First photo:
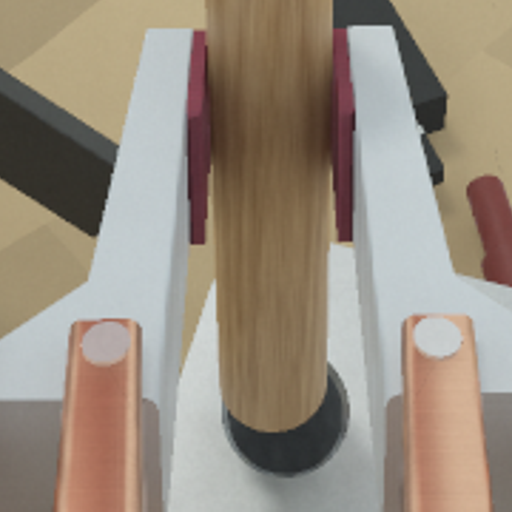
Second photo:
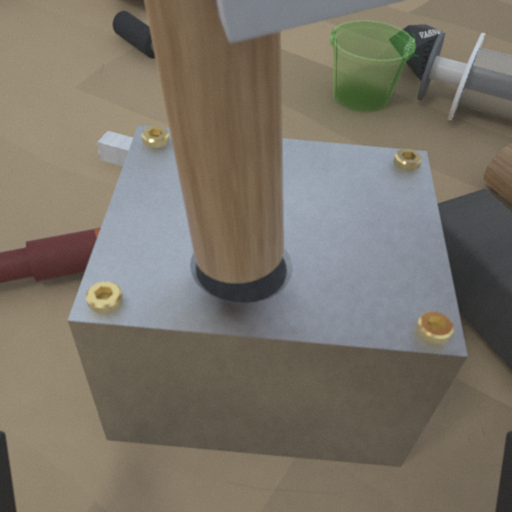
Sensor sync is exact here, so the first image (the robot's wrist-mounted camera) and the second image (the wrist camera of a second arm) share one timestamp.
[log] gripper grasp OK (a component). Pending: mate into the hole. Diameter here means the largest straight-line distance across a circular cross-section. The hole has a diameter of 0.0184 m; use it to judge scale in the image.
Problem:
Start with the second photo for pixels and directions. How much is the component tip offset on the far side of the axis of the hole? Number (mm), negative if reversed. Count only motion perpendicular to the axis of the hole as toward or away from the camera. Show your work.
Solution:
The second photo: tip at [238, 249], hole at [241, 264]
The first photo: tip at [273, 378], hole at [285, 408]
Let g be the gap along the axis, d the offset away from the second photo's camera, and s the offset to the right in the second photo
s ≈ -0.7 mm
In the second photo it looks 2.8 mm out along the axis: 0.7 g + 0.72 d = 2.8
In the first photo it looks -2.0 mm across the axis (right is positive): 0.98 d - 0.21 s = -2.0
Solving: g = 6.3 mm, d = -2.2 mm
=> -2.2

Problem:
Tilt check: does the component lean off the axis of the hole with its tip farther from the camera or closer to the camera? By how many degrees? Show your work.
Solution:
If it were straight, the component would be seen about 46° from end-on
It's seen about 45° from end-on
Its top leans 46 - 45 = 1° closer to the camera, so its tip points farther from the camera
=> farther, 1 degree

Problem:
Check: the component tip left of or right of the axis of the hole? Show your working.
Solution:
Tip at [238, 249], hole at [241, 264]
Gap along the axis ≈ 6.3 mm
Pushed straight in, it lands at [237, 272]
Its miss has a component of 3.4 px left
Scale that way ≈ 5.04 px/mm
Offset = 3.4 / 5.04 = 0.7 mm
=> left

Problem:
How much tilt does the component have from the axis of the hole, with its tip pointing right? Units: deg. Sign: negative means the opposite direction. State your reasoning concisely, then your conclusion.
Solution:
Tip at [238, 249]
30 mm back along its center line: [223, 104]
If it were straight, that would be at [245, 102]
The difference has a component of 21.3 px left
At about 6.82 px/mm, that's 21.3 / 6.82 = 3.1 mm
Its top leans asin(3.1 / 30) = 6° that way, so its tip points right
=> +6
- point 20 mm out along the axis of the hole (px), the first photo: [285, 334]
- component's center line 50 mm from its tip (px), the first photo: [270, 138]
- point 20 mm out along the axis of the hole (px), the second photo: [245, 183]
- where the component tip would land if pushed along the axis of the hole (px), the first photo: [273, 401]
